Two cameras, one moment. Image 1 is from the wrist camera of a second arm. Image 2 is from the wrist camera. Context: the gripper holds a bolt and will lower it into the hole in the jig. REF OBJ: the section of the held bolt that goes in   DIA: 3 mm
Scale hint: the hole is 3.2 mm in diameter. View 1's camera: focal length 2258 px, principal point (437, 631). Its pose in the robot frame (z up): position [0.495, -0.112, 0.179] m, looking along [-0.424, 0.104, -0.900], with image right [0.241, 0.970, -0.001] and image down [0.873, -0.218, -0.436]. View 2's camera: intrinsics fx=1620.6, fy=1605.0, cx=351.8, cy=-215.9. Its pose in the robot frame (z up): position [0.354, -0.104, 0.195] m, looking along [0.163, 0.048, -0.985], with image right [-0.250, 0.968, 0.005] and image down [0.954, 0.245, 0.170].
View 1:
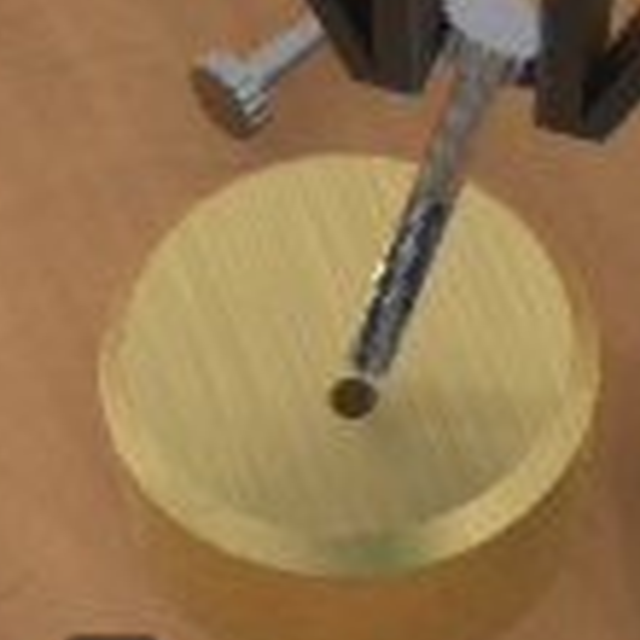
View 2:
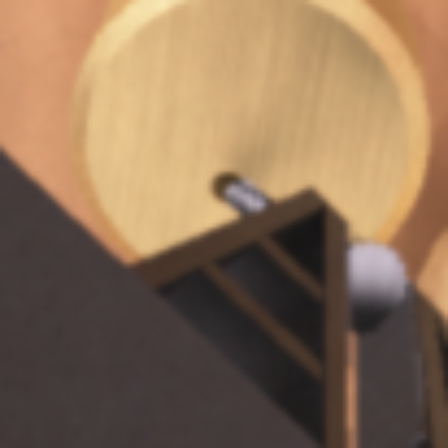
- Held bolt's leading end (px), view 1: (366, 365)
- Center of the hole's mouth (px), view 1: (352, 397)
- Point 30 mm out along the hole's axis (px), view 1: (333, 100)
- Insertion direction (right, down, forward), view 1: [0.00, 0.44, 0.90]
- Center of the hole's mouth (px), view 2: (227, 187)
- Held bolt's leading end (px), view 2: (240, 194)
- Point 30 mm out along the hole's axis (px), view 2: (199, 354)
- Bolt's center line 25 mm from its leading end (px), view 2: (356, 283)
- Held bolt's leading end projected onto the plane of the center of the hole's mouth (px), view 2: (241, 183)
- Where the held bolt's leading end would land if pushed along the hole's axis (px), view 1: (368, 385)
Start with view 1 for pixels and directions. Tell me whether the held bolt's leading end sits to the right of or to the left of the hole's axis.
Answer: Right
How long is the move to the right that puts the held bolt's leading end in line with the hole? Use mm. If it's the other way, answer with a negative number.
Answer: -1
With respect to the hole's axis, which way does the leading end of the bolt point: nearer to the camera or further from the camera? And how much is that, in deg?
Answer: Nearer, 17°
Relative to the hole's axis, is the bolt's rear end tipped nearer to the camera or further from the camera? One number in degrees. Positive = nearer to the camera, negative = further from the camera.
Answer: -17
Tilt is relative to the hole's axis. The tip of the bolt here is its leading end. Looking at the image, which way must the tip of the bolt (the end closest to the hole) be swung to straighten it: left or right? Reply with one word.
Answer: right
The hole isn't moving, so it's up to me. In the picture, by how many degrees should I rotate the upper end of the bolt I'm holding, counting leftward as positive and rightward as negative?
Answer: 19°
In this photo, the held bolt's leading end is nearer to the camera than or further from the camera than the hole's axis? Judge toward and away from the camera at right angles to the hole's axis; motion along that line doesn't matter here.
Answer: Further
